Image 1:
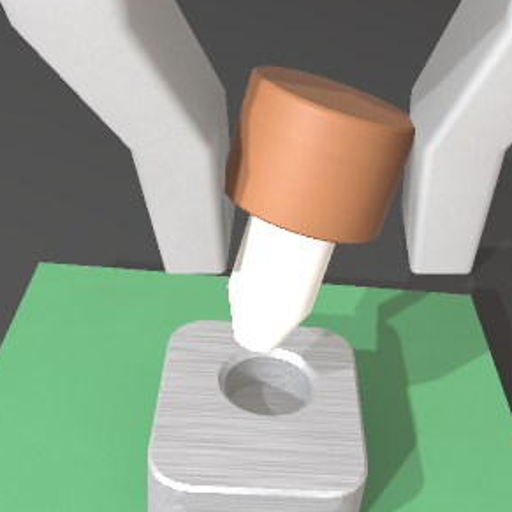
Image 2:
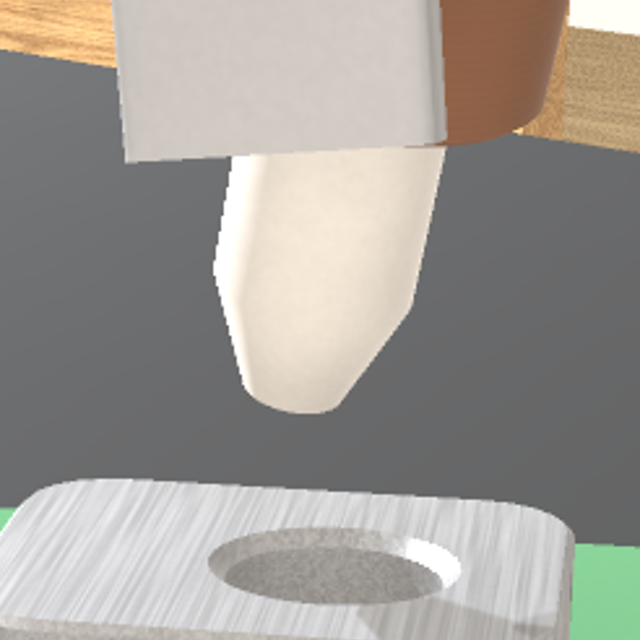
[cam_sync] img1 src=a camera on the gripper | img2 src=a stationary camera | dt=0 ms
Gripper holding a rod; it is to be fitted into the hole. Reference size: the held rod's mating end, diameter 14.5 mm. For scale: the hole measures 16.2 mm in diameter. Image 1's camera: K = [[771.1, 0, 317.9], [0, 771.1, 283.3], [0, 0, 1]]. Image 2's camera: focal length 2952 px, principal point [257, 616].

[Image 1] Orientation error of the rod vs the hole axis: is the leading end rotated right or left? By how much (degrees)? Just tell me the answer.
left, 11 degrees

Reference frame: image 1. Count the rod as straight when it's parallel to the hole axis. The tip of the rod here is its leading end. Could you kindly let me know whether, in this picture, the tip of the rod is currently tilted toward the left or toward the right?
The tip is tilted toward the left.

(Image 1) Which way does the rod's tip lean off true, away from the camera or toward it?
Toward

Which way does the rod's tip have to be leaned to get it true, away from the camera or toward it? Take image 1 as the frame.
Away

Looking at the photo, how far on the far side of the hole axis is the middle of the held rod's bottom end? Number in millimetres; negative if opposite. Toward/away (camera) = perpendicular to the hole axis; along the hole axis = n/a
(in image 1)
-4.0

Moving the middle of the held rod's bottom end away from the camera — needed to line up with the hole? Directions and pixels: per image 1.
yes
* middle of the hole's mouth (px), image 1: [268, 379]
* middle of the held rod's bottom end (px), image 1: [255, 340]
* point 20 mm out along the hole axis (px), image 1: [278, 292]
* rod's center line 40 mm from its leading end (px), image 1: [329, 119]
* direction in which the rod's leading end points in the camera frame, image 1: [-0.31, 0.87, 0.38]
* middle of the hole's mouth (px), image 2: [334, 564]
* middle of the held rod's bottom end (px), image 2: [292, 388]
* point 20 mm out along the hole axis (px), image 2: [343, 298]
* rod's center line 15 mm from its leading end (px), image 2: [329, 203]
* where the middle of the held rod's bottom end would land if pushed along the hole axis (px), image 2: [288, 548]
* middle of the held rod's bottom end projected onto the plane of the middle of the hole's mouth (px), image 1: [250, 393]

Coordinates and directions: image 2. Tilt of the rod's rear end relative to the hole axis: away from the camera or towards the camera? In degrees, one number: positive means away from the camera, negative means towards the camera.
-13
